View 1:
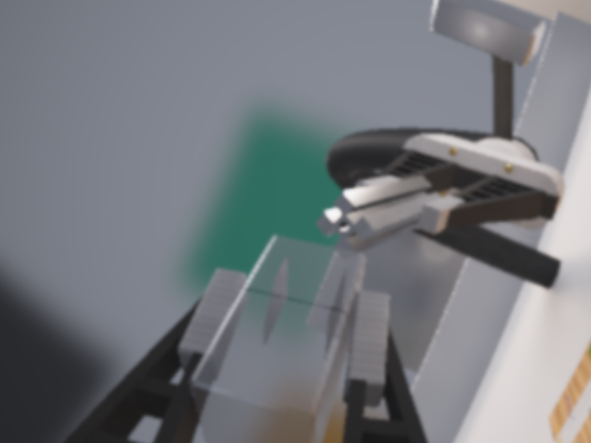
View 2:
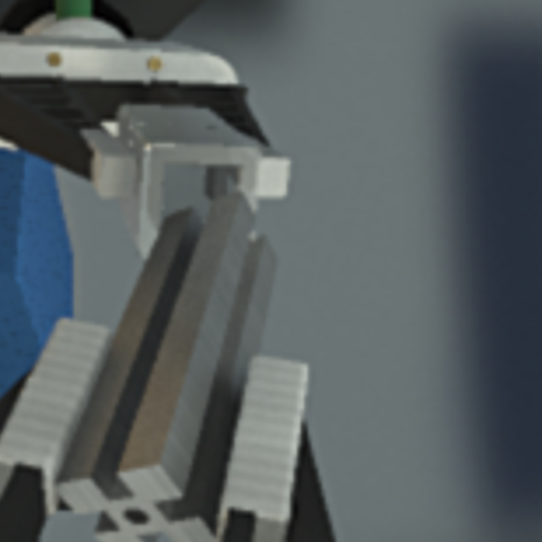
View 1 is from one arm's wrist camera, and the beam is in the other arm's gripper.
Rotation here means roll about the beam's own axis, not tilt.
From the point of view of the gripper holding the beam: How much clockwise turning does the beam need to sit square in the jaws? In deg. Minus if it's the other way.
31.4
